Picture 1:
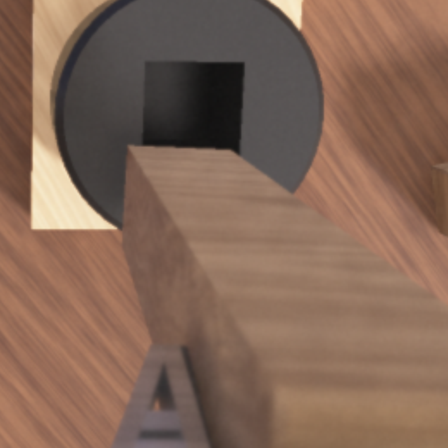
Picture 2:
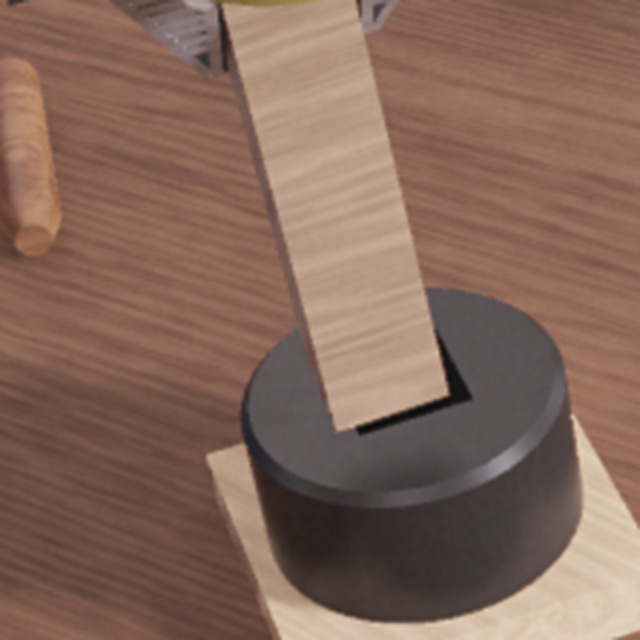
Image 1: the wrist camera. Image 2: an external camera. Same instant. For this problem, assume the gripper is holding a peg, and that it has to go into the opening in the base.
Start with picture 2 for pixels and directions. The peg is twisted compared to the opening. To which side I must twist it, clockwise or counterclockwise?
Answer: Counterclockwise

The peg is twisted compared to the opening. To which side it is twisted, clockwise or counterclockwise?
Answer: Clockwise

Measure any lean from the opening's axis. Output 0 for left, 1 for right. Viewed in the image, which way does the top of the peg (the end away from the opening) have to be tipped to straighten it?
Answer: 1

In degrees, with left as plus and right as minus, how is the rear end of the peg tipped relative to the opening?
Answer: +2°

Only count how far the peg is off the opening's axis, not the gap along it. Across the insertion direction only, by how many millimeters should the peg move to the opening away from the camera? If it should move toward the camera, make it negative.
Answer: +16.6 mm

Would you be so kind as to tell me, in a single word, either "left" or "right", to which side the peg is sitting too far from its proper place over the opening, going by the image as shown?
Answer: left

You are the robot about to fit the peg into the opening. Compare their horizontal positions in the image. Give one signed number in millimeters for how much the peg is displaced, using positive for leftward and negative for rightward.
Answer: +3.7 mm
